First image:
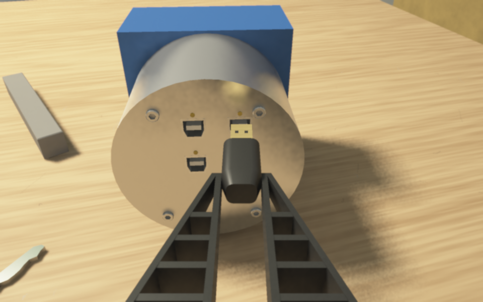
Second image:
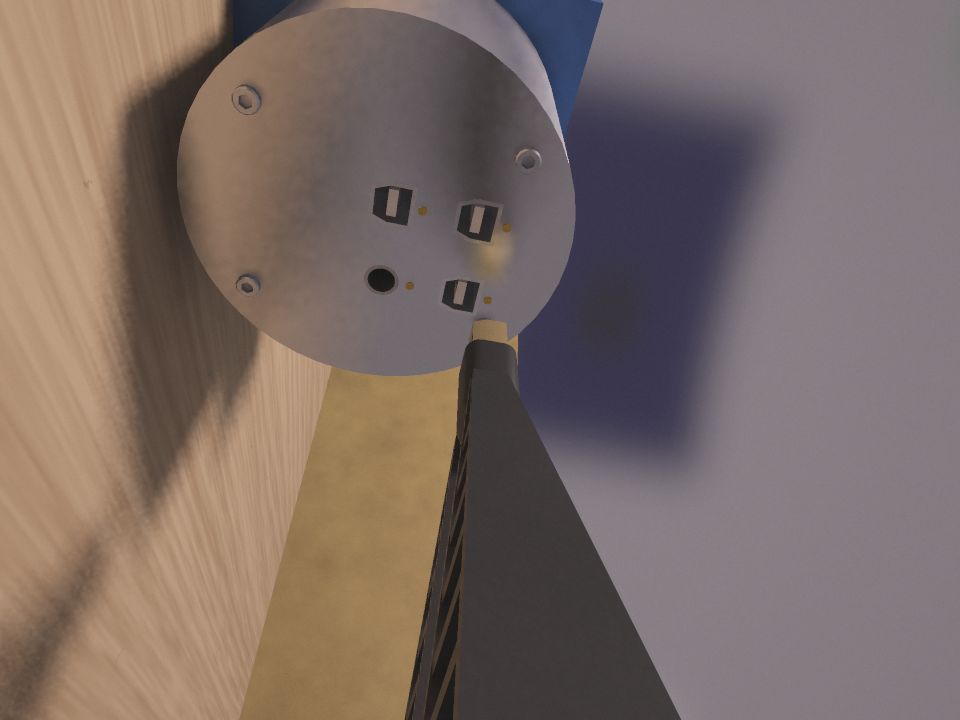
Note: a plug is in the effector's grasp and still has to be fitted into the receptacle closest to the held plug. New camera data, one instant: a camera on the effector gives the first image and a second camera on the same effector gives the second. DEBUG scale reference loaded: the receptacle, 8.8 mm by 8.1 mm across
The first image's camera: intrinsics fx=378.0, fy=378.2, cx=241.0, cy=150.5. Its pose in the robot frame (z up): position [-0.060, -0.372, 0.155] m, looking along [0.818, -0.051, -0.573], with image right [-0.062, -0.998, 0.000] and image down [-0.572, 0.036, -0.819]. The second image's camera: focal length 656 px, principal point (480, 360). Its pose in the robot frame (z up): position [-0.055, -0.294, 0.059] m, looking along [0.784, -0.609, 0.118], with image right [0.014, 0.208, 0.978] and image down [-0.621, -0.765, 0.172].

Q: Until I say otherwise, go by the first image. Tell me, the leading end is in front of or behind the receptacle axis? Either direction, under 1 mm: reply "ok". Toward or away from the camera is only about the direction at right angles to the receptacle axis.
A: In front
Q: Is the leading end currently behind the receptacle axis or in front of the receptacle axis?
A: In front
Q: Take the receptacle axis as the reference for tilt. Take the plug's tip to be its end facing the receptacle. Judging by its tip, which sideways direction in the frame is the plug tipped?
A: Right
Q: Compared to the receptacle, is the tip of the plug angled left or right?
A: Right.
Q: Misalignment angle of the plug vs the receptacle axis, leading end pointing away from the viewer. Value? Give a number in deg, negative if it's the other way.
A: 0
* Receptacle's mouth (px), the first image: (239, 127)
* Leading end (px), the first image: (241, 132)
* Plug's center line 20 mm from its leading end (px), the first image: (241, 162)
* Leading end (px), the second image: (486, 334)
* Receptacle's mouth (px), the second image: (460, 294)
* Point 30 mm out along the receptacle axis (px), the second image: (454, 373)
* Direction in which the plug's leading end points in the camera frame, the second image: [0.00, -0.57, 0.82]
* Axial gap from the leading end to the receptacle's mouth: 14 mm
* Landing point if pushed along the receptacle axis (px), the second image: (487, 299)
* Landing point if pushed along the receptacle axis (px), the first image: (239, 113)
